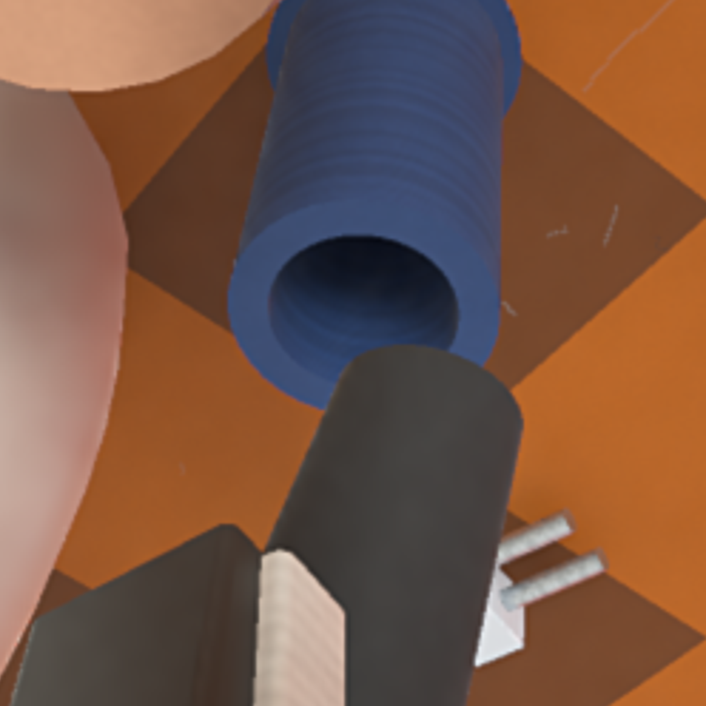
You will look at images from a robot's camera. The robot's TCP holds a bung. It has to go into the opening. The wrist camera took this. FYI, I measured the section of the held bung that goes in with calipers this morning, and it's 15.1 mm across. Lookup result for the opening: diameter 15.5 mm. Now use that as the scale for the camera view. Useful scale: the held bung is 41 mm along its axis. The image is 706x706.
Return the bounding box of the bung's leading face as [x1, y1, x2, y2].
[338, 344, 523, 469]
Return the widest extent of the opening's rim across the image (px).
192
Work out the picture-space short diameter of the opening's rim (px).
152
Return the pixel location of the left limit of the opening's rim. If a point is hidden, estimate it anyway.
[267, 304]
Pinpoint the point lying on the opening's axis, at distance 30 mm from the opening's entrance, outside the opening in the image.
[329, 585]
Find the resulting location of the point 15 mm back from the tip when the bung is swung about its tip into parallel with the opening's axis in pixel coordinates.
[418, 570]
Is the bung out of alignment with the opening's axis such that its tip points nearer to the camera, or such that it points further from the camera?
nearer
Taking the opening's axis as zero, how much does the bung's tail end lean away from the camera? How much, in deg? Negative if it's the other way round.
12
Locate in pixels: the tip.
[429, 409]
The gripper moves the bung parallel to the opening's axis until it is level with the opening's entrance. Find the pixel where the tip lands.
[441, 234]
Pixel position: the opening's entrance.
[363, 313]
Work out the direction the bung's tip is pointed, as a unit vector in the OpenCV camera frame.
[0.28, -0.75, 0.60]
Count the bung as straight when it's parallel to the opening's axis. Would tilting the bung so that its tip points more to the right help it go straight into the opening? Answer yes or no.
no
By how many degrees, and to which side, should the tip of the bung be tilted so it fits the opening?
10° to the left
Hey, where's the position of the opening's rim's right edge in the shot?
[458, 322]
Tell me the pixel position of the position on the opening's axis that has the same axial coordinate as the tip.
[341, 492]
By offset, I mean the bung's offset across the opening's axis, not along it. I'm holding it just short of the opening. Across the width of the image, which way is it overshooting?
To the right.
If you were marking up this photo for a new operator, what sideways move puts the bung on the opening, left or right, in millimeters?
Left, 5.5 mm
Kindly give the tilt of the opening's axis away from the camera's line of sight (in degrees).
38
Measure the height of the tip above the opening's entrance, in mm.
20.9
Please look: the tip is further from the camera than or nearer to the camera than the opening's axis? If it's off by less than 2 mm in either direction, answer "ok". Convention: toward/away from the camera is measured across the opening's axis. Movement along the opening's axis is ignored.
nearer
